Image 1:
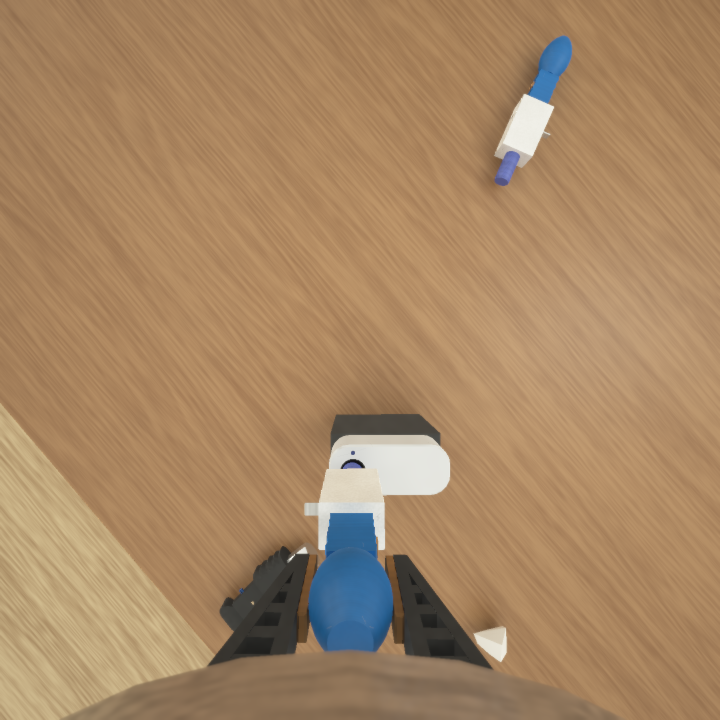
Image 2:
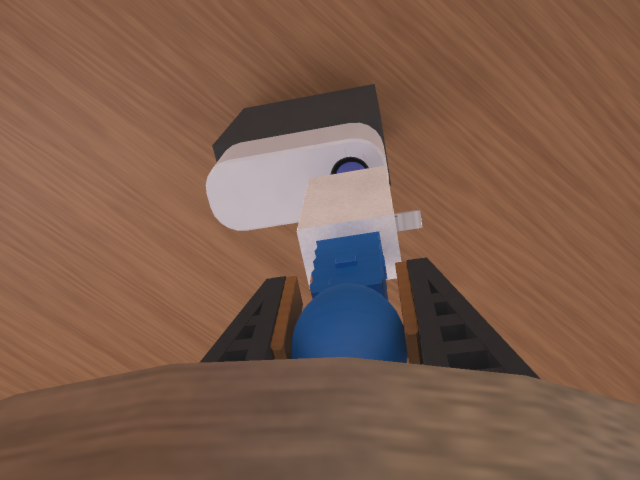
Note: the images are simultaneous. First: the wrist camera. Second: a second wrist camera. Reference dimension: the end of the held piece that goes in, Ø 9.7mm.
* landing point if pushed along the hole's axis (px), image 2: [351, 176]
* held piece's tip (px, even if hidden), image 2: [351, 176]
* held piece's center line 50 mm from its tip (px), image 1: [351, 521]
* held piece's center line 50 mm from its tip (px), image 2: [350, 247]
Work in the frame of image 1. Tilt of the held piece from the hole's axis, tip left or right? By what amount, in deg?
0 deg
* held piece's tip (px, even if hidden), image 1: [352, 472]
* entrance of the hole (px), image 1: [353, 471]
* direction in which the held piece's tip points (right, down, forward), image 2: [0.06, -0.41, 0.91]
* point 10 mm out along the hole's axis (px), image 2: [350, 187]
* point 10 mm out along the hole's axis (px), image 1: [353, 479]
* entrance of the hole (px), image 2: [350, 176]
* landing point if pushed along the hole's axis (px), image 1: [352, 471]
